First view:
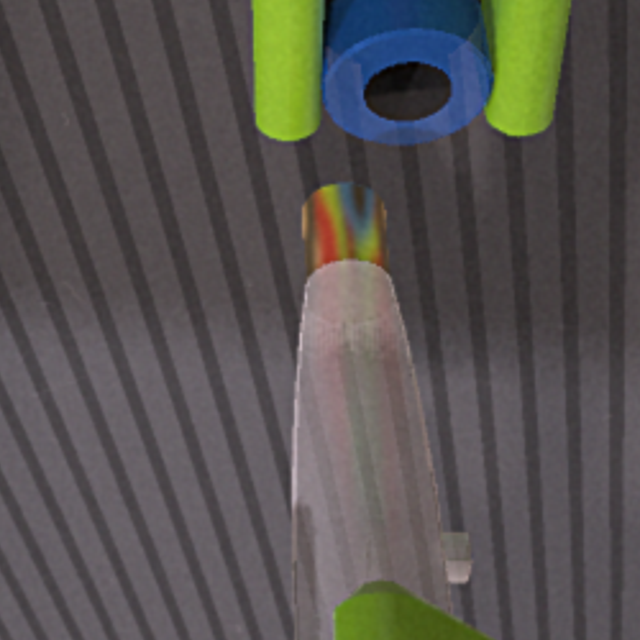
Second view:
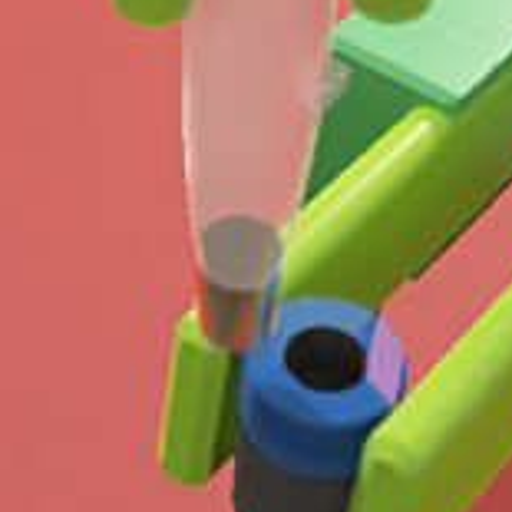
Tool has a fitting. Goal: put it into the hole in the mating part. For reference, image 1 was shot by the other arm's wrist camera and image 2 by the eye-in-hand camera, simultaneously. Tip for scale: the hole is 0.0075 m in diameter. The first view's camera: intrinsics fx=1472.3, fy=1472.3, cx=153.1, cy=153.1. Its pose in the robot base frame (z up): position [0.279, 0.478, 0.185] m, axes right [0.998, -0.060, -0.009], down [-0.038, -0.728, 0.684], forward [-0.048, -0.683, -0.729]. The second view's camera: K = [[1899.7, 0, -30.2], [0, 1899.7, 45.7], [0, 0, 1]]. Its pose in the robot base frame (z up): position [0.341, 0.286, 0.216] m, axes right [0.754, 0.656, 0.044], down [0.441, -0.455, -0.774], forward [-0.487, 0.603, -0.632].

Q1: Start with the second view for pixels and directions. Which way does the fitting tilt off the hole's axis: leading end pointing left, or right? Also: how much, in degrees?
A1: 0 deg
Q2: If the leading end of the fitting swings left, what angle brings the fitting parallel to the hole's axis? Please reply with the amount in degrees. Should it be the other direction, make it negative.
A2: 0
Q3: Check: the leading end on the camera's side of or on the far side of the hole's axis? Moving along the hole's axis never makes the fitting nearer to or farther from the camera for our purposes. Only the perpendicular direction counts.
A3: Camera's side
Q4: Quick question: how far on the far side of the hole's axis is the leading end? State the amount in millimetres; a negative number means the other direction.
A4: -3
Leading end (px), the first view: x=343, y=207
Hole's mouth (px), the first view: x=407, y=92
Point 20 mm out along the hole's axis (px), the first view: x=430, y=284
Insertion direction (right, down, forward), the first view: [0.03, -0.76, 0.65]
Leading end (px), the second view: x=235, y=320
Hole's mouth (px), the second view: x=325, y=359
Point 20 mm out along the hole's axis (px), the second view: x=345, y=207
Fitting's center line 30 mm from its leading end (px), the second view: x=254, y=67
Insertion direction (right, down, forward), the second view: [0.05, 0.73, 0.68]
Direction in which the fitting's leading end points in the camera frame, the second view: [0.05, 0.73, 0.68]
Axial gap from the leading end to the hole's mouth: 7 mm
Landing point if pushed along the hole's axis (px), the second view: x=231, y=372
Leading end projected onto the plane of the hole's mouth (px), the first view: x=338, y=143
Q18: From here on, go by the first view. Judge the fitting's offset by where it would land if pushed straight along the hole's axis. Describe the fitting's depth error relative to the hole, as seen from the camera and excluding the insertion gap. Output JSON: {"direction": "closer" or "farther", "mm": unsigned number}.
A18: {"direction": "farther", "mm": 6}
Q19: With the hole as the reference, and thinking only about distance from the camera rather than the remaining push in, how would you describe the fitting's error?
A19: Further from the camera than the target
